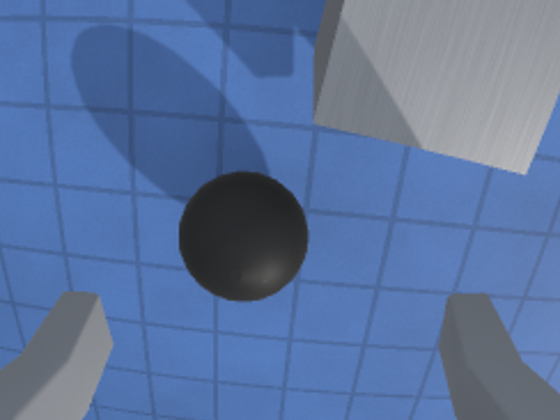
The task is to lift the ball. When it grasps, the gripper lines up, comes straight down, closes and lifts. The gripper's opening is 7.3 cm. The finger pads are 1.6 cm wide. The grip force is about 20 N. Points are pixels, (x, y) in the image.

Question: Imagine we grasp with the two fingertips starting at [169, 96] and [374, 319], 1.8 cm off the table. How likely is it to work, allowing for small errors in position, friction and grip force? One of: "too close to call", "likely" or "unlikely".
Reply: too close to call
